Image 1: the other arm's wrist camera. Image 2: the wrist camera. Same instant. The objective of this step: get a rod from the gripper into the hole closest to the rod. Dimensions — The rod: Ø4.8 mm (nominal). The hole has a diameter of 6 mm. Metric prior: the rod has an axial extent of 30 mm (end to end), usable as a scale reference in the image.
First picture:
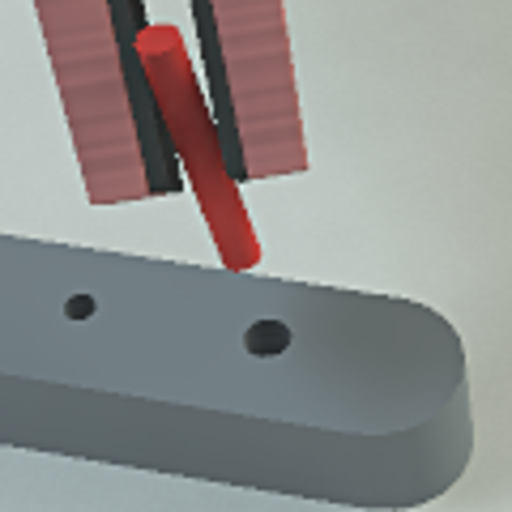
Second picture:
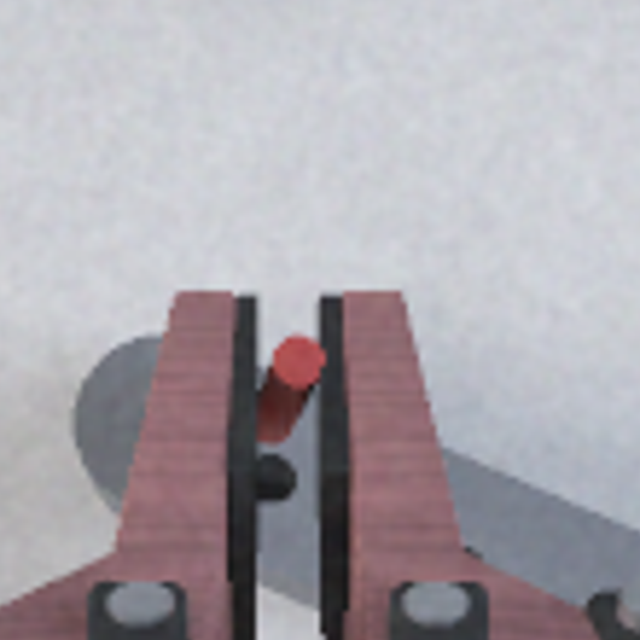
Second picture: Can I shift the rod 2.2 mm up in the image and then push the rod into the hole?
No. That move goes the wrong way. Tilt the rod's back end 5.2° left and 4.3° up in the image, pivoting on its tip. Move the rod 2.2 mm down in the image. Then guide it straight in.
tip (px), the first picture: [242, 256]
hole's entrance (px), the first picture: [267, 338]
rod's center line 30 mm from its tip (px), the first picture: [157, 38]
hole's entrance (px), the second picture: [270, 479]
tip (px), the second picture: [271, 422]
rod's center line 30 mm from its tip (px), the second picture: [299, 360]
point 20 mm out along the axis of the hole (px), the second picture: [269, 435]
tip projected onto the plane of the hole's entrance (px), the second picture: [273, 460]
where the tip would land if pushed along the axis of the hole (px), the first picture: [267, 352]

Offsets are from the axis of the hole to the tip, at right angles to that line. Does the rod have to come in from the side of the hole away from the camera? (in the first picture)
No
